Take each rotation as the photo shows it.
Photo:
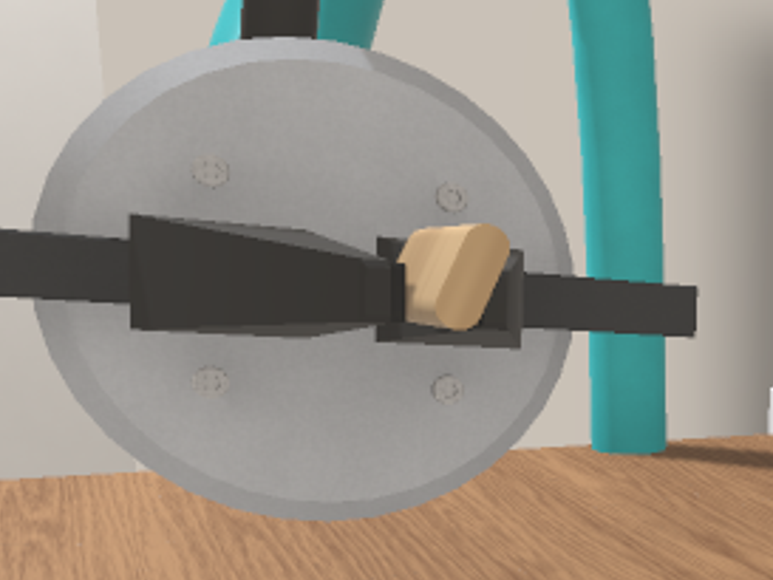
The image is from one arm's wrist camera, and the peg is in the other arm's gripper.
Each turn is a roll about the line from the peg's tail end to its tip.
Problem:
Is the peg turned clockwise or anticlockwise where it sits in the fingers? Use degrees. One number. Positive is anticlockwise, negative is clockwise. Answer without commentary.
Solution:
-22
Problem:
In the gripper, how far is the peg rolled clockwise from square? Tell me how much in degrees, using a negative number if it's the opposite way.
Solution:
22
